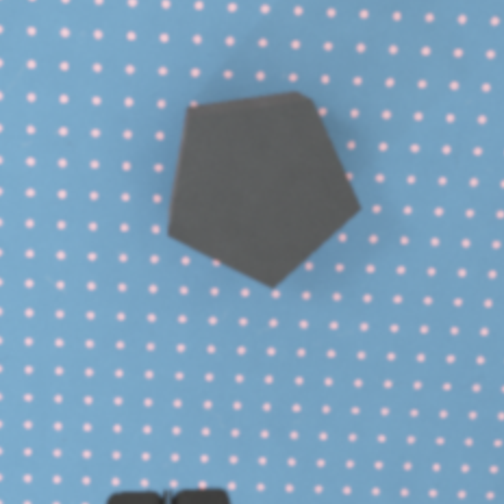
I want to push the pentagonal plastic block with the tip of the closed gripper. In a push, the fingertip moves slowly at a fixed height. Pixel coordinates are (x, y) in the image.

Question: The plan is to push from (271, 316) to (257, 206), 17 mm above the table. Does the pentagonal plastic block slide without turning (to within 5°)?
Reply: Yes.
